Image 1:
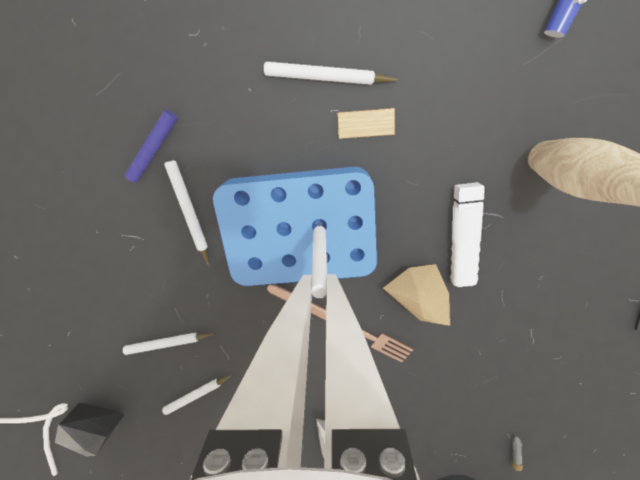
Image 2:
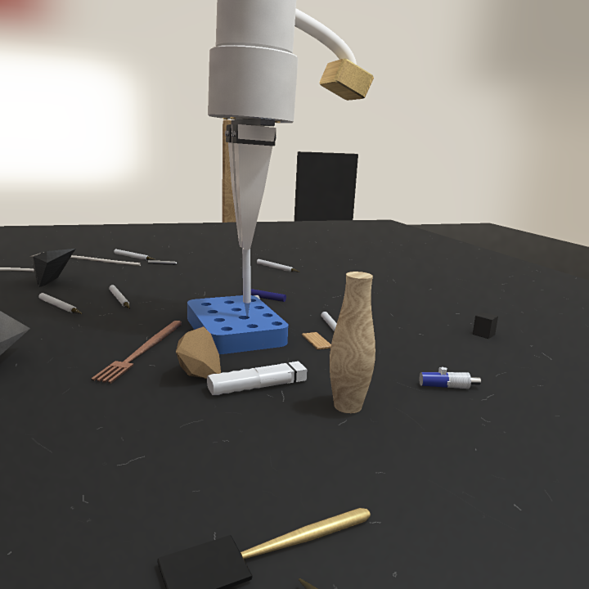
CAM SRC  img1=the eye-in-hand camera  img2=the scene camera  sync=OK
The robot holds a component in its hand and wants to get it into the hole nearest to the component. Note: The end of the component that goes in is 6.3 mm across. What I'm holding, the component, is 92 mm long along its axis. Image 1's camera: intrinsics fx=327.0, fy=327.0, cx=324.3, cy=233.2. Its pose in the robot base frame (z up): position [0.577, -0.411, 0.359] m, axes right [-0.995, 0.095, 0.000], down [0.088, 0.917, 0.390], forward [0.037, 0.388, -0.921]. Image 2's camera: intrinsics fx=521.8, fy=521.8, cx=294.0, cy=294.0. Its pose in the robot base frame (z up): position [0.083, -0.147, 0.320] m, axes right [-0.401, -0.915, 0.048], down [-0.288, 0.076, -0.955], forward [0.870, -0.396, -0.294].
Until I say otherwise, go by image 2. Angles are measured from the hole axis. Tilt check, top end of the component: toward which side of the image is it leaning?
Left

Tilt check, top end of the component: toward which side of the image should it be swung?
Right

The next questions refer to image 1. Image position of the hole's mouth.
(319, 226)

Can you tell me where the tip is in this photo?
(319, 221)

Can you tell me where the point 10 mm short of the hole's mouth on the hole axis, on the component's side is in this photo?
(319, 231)

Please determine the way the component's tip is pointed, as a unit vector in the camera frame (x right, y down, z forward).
[-0.01, -0.43, 0.90]

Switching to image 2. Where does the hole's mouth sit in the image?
(244, 317)

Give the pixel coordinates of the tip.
(247, 317)

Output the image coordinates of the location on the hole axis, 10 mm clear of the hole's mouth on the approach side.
(244, 308)

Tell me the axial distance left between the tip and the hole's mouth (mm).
0.2 mm

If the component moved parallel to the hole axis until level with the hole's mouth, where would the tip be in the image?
(247, 317)

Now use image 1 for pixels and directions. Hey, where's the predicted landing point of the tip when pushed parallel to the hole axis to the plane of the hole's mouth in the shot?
(319, 221)
